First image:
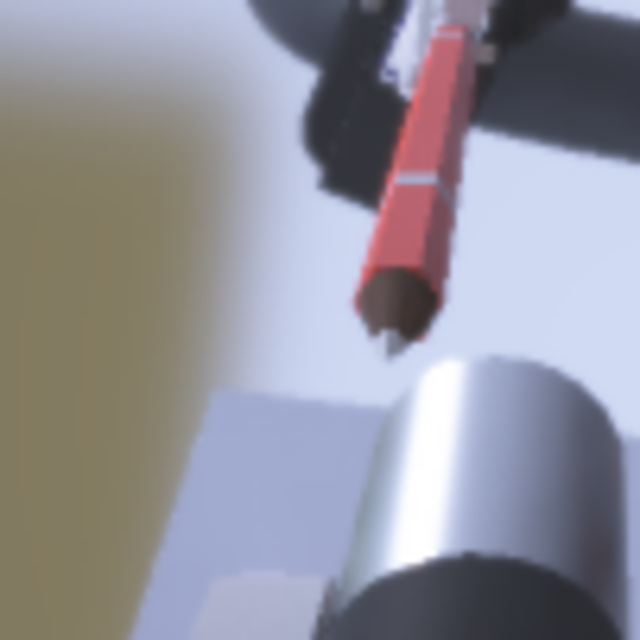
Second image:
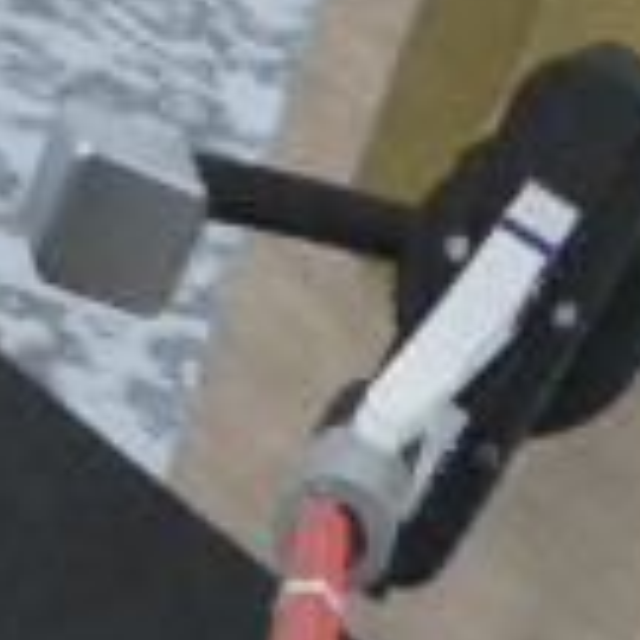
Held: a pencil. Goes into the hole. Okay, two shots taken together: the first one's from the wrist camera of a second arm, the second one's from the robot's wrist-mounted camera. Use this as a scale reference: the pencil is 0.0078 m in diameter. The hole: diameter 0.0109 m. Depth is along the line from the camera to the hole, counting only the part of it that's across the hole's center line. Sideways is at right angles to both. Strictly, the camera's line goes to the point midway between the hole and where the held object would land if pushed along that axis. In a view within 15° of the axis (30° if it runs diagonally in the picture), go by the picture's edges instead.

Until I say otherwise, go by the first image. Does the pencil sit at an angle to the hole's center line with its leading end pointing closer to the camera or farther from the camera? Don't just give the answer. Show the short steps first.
Leading end at (386, 358)
50 mm back along its center line: (423, 189)
If it were straight, that would be at (443, 147)
The difference has a component of 44.3 px farther from the camera
At about 8.9 px/mm, that's 44.3 / 8.9 = 5.0 mm
Its tail end leans asin(5.0 / 50) = 6° that way, so its leading end points closer to the camera
=> closer
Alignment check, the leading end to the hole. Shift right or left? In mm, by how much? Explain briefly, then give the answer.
Leading end at (386, 358), hole at (500, 468)
Gap along the axis ≈ 9.6 mm
Pushed straight in, it lands at (371, 417)
Its miss has a component of 136.5 px left
Scale that way ≈ 13.9 px/mm
Offset = 136.5 / 13.9 = 9.8 mm
=> right, 9.8 mm
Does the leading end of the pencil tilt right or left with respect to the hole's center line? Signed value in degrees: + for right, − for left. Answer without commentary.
2
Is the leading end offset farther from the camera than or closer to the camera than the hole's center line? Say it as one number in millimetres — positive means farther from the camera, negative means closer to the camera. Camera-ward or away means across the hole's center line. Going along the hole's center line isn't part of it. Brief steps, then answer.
The first image: leading end at (386, 358), hole at (500, 468)
The second image: leading end at (323, 492), hole at (332, 536)
Let g be the gap along the axis, d the offset away from the first image's camera, and s the offset to the right in the first image
s ≈ -9.8 mm
In the first image it looks 7.6 mm out along the axis: 0.51 g - 0.86 d - 0.07 s = 7.6
In the second image it looks -3.4 mm across the axis (right is positive): 0.99 d + 0.12 s = -3.4
Solving: g = 9.8 mm, d = -2.2 mm
=> -2.2
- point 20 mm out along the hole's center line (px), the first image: (513, 348)
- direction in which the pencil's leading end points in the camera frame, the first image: [0.11, 0.39, -0.92]
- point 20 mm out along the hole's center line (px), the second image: (311, 588)
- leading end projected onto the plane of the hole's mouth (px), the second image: (332, 470)
